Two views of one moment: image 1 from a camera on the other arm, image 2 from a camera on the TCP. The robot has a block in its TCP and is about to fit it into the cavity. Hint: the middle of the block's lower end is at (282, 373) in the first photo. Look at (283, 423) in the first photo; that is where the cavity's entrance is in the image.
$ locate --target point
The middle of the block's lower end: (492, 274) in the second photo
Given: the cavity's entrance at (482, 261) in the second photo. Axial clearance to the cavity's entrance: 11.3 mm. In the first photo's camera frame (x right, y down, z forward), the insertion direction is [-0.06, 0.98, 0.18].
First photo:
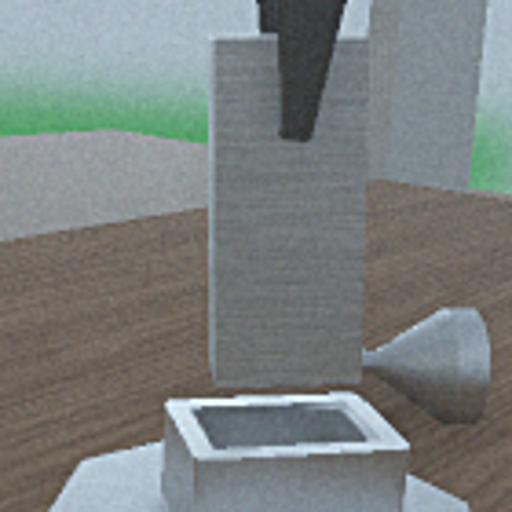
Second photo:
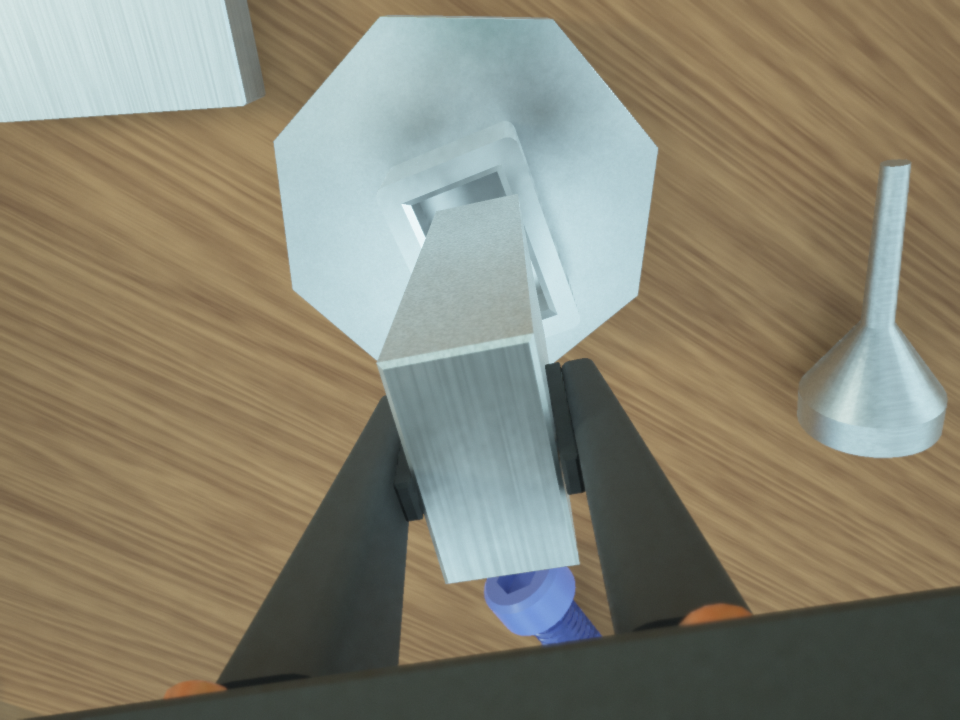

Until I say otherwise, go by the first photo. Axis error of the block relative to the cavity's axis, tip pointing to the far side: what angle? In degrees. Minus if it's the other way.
1
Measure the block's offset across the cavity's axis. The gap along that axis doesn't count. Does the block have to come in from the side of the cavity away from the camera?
Yes
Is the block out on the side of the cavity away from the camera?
Yes
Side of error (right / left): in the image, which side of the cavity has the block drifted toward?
Left
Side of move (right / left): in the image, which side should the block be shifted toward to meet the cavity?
Right
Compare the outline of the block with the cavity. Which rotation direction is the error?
Clockwise
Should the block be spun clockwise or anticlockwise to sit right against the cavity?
anticlockwise
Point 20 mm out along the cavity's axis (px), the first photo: (289, 340)
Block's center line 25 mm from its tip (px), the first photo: (283, 268)
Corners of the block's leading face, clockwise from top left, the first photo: (211, 363), (342, 358), (357, 383), (217, 388)
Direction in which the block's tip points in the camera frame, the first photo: [0.00, 0.98, 0.20]
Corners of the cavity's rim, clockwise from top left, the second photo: (410, 207), (497, 172), (549, 311), (469, 339)
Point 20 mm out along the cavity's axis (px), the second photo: (482, 294)
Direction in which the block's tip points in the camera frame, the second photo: [0.03, -0.43, 0.90]
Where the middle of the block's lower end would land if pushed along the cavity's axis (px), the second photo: (492, 256)
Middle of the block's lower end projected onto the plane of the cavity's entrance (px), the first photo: (279, 419)
